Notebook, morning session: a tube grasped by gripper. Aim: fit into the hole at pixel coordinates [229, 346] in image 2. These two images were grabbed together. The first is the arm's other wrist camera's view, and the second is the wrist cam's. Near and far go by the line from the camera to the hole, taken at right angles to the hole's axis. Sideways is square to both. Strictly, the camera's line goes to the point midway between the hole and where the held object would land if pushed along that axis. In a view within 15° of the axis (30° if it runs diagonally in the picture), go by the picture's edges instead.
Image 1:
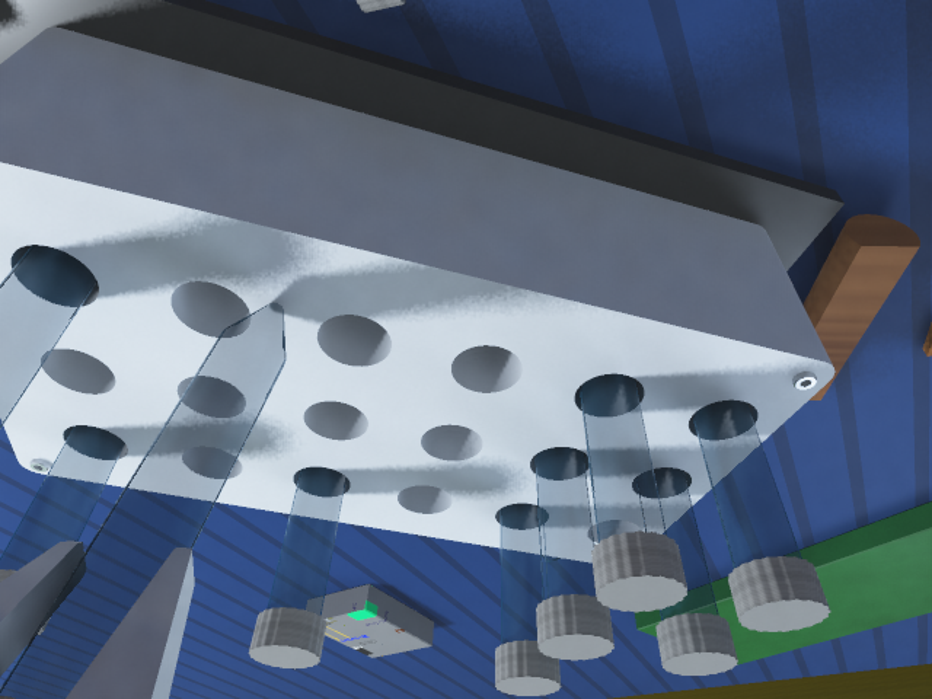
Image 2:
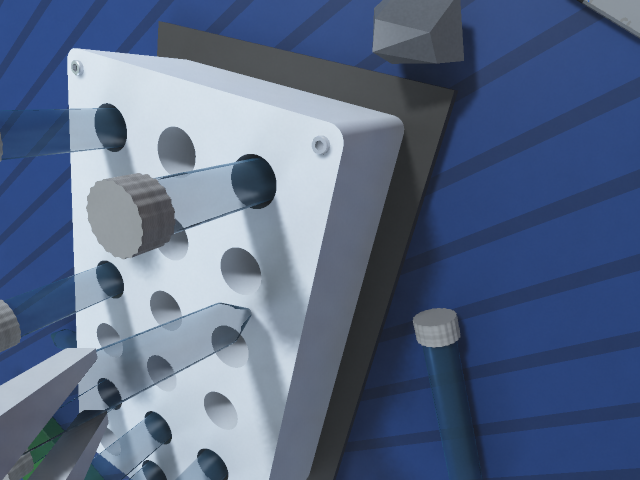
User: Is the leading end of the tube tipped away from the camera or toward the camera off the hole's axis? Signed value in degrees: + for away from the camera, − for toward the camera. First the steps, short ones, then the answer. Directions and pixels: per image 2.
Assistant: If it were straight, the tube would be seen about 46° from end-on
It's seen about 41° from end-on
Its tail end leans 46 - 41 = 5° toward the camera, so its leading end points away from the camera
Final answer: 5
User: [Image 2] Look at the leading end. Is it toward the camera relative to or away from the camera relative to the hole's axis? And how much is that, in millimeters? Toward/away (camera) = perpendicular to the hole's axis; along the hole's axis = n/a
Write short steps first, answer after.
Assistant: Image 2: leading end at x=247, y=312, hole at x=229, y=346
Image 1: leading end at x=276, y=308, hole at x=354, y=341
Let g be the gap along the axis, d the offset away from image 2's camera, and s the offset downward in image 2
s ≈ -5.2 mm
In image 2 it looks -9.8 mm out along the axis: 0.76 g + 0.64 d + 0.02 s = -9.8
In image 1 it looks -15.5 mm across the axis (right is positive): 0.8 d + 0.6 s = -15.5
Solving: g = 0.3 mm, d = -15.5 mm
Final answer: Toward, 15.5 mm
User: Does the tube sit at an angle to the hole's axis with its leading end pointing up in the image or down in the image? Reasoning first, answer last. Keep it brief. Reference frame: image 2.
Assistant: Leading end at x=247, y=312
50 mm back along its center line: x=91, y=384
If it were straight, that would be at x=96, y=417
The difference has a component of 29.0 px up in the image
At about 5.05 px/mm, that's 29.0 / 5.05 = 5.7 mm
Its tail end leans asin(5.7 / 50) = 7° that way, so its leading end points down in the image
Final answer: Down
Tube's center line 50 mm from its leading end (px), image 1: x=136, y=558
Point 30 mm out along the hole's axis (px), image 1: x=327, y=471
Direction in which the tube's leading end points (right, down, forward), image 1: [0.17, -0.72, 0.68]
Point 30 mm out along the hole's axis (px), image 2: x=155, y=402
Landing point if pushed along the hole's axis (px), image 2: x=248, y=312
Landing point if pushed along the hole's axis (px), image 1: x=276, y=307
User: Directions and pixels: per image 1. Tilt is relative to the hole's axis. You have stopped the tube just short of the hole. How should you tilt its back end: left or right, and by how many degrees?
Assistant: Right, 8°
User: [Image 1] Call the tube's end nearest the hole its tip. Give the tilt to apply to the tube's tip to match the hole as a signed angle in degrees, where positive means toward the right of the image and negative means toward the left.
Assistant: -8°
